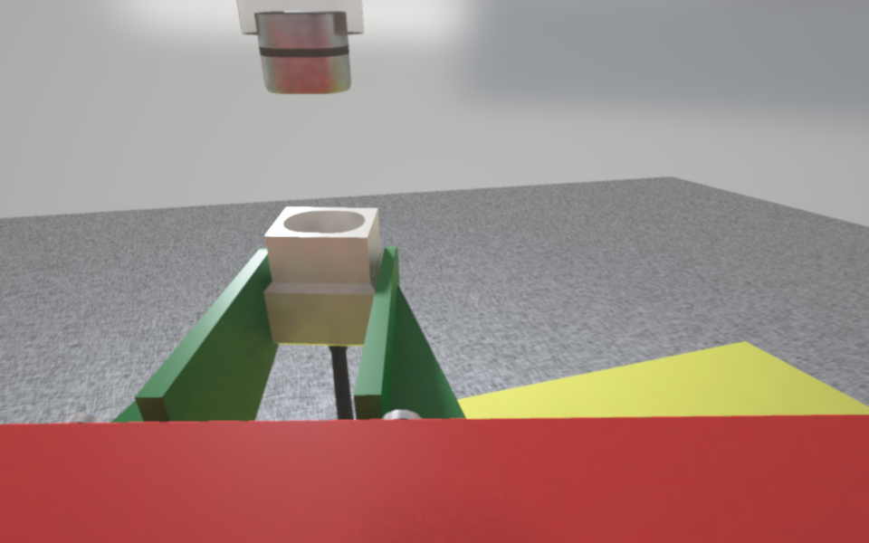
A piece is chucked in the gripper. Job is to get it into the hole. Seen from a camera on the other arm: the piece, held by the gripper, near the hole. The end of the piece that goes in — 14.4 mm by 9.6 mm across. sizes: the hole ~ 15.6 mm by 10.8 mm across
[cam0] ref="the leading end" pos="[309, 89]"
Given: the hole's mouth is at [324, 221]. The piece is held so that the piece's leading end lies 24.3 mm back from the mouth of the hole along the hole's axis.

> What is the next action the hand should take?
It's lined up and straight, so slide it straight in.

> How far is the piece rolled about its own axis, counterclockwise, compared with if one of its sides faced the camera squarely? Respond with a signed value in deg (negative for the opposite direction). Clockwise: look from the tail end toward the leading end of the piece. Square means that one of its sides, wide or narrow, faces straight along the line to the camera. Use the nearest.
-15

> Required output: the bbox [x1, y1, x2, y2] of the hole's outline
[282, 210, 365, 233]

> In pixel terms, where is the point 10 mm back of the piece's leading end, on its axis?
[301, 23]

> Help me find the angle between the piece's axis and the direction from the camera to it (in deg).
80 deg

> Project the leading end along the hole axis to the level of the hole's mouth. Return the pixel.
[324, 222]
